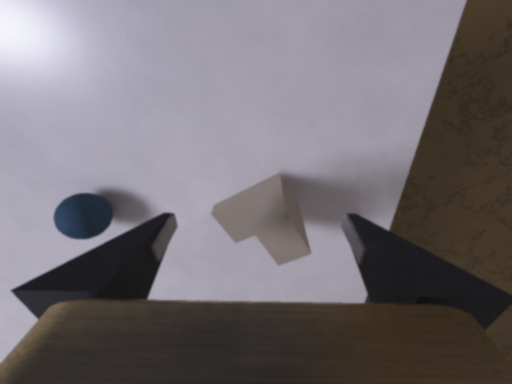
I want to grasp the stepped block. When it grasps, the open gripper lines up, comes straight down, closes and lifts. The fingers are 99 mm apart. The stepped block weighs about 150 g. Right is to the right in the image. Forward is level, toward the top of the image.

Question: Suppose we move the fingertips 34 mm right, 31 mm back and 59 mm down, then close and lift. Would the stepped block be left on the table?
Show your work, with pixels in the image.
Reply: Open fingertips: (242, 206) and (352, 206)
Their height above the table: 45 mm
Way in: clear.
The fingers overlap it by 27 mm from their tips.
Width at the pads: 34 mm
Once gripped, the pads press on it about 10° from head-on.
Weight: about 150 g
Center of mass: (267, 215), 23 mm horizontally from the middle of where it's gripped
The pads can hold that.
Answer: No

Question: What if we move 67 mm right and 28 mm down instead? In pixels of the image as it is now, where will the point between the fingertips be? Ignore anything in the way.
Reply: (354, 196)

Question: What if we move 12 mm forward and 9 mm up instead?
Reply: (258, 212)

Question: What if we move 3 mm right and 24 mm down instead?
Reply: (263, 198)

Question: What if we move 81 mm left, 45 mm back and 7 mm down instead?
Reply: (148, 259)

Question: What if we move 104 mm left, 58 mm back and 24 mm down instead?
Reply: (134, 254)

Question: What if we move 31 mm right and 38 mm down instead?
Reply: (301, 188)

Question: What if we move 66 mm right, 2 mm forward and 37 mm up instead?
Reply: (406, 271)

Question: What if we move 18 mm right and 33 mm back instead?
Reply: (284, 259)
